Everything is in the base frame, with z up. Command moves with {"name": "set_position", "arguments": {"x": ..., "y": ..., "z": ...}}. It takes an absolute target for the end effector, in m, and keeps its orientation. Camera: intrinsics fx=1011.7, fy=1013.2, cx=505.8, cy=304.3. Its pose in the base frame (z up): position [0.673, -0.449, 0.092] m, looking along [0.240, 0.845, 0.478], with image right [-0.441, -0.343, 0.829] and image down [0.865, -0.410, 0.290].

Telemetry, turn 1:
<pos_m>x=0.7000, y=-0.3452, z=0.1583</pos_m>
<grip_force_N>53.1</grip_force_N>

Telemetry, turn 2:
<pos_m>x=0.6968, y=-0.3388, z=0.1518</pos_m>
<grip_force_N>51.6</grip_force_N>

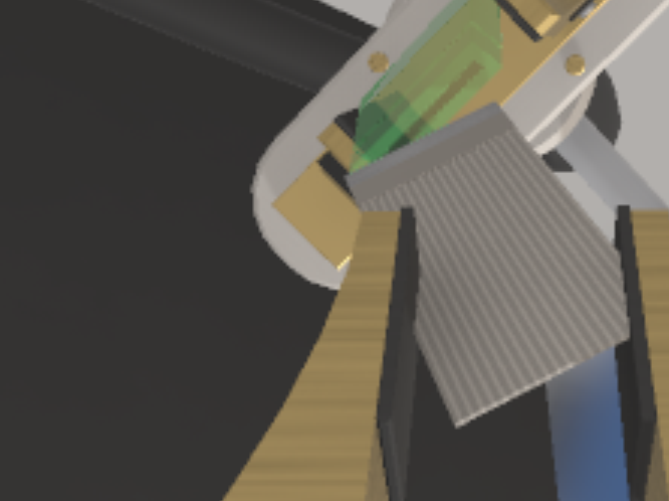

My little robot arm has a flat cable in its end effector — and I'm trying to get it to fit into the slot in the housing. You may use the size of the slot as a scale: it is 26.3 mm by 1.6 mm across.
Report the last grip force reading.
51.6 N
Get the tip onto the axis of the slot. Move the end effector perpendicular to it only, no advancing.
{"name": "set_position", "arguments": {"x": 0.6968, "y": -0.3388, "z": 0.1518}}
